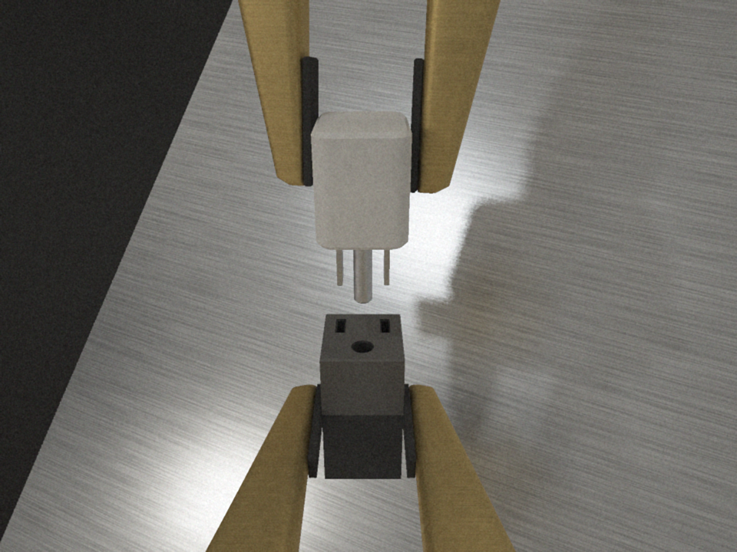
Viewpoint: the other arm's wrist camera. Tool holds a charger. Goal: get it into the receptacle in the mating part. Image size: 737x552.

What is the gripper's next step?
It's lined up and straight, so push it straight in.

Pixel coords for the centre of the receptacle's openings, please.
(362, 335)

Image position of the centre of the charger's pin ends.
(363, 289)

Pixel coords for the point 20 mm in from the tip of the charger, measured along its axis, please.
(362, 219)

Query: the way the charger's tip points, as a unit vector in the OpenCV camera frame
[0.00, 0.90, 0.44]

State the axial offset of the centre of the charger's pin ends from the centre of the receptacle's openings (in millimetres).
14.4 mm

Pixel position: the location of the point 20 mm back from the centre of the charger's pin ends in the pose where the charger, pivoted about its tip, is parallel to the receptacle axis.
(362, 219)

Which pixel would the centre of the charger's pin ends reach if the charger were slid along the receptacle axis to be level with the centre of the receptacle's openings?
(363, 335)

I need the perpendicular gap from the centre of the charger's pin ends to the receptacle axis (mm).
0.3 mm
